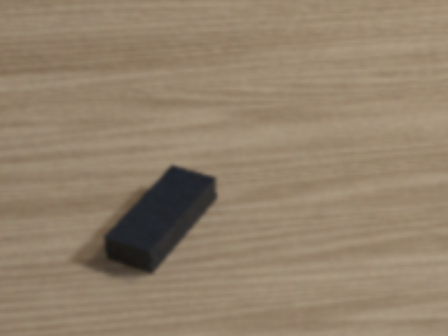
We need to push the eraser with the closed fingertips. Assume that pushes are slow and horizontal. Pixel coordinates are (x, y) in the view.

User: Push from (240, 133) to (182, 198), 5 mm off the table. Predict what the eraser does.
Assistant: It slides along with almost no turn.
